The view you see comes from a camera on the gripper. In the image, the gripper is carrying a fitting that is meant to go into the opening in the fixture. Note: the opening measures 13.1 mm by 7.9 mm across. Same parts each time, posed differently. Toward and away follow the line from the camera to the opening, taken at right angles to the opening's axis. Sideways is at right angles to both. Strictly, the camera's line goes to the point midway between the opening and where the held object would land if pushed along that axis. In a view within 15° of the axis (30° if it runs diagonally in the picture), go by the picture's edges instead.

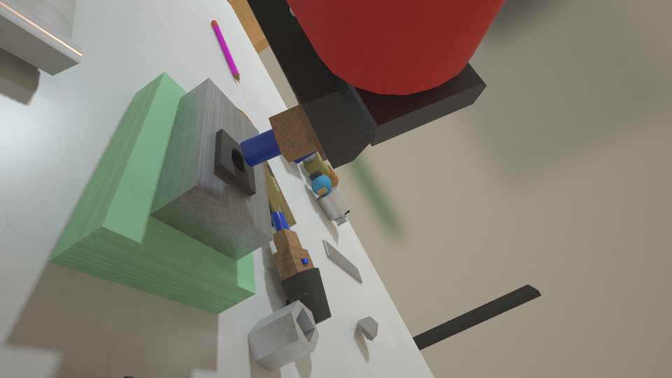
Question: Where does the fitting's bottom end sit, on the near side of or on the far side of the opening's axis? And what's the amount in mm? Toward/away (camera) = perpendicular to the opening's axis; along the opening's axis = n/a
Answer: far side, 1.5 mm
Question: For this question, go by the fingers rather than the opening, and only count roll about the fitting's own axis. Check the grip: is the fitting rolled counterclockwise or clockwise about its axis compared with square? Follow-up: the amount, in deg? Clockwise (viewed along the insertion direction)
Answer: 0°
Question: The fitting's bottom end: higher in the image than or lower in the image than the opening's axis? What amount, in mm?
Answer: higher, 0.3 mm
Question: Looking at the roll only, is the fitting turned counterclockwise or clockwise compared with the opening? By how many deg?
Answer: counterclockwise, 26°
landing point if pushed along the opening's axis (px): [239, 158]

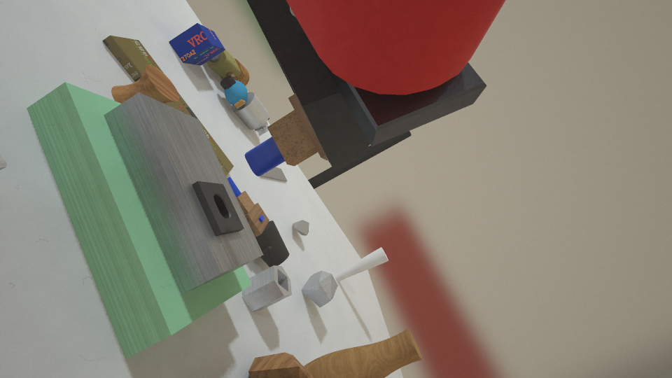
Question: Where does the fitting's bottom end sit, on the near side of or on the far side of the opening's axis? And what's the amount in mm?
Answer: near side, 1.9 mm
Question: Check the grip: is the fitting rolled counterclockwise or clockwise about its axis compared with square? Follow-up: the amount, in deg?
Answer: counterclockwise, 13°
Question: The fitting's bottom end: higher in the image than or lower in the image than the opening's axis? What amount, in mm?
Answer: higher, 9.8 mm
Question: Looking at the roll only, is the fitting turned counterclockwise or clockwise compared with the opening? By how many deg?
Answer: counterclockwise, 2°
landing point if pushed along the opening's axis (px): [209, 190]

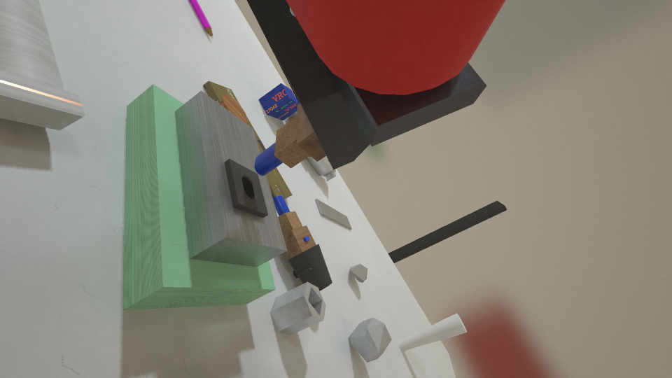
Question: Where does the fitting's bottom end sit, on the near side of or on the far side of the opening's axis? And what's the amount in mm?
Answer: far side, 3.6 mm
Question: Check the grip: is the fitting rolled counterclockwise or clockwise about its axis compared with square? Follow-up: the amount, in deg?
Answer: clockwise, 30°
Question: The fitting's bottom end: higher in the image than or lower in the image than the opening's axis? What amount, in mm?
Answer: higher, 5.8 mm
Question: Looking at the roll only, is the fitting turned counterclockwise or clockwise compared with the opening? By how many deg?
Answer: clockwise, 19°
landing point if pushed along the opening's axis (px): [245, 175]

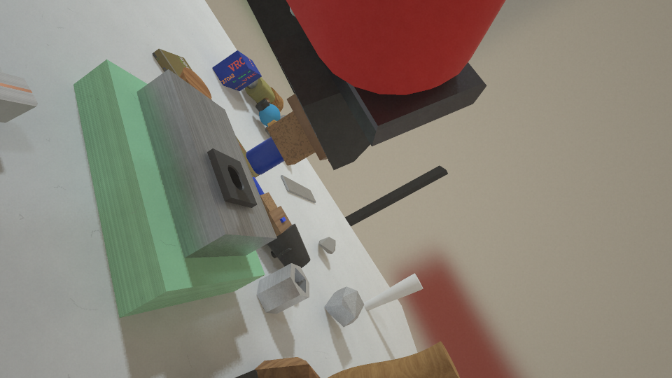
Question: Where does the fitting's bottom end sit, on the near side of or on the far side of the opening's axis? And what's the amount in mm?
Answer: far side, 1.1 mm
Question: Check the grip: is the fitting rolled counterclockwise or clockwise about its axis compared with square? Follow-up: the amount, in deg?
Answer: counterclockwise, 20°
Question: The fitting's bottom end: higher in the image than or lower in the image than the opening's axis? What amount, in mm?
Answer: higher, 1.3 mm
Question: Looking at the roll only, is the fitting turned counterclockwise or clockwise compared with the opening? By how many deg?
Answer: counterclockwise, 20°
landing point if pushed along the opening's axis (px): [235, 174]
